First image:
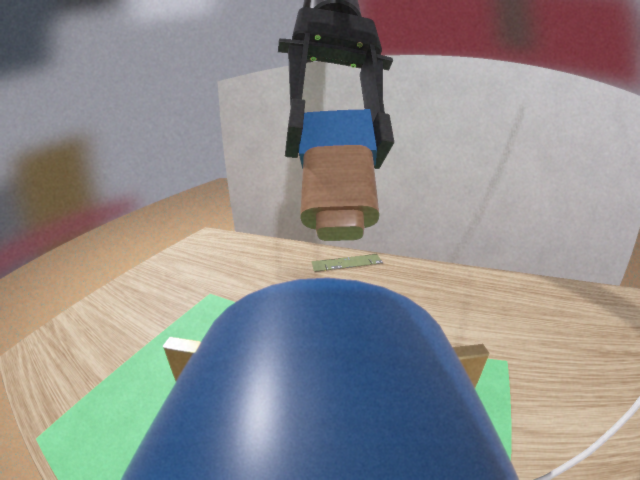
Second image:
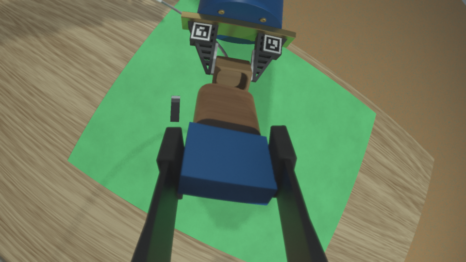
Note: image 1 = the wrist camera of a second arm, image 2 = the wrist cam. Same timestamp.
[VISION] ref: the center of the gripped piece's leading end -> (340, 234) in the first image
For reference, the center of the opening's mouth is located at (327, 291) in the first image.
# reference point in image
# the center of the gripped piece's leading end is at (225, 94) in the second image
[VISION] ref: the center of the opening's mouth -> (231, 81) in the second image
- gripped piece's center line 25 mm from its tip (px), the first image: (339, 190)
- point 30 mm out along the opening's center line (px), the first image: (328, 229)
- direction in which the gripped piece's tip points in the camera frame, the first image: [-0.01, 0.90, -0.43]
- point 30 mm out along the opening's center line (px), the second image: (232, 100)
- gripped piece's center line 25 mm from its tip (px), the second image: (225, 115)
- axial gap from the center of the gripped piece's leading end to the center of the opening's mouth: 26.9 mm
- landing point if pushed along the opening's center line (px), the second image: (225, 78)
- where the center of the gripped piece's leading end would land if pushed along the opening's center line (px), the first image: (340, 290)
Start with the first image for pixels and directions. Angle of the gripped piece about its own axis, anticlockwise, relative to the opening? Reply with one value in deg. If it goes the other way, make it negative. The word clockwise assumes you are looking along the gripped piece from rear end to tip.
-5
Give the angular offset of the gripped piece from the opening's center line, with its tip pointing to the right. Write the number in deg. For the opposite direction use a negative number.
+1
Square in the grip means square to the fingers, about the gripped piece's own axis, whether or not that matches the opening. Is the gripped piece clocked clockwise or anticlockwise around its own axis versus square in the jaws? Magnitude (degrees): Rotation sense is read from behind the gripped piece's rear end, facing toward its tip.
clockwise, 15 degrees
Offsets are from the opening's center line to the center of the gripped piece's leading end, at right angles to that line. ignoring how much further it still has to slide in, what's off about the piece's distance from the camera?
it's too close
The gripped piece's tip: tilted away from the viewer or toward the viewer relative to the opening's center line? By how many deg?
toward, 2 degrees
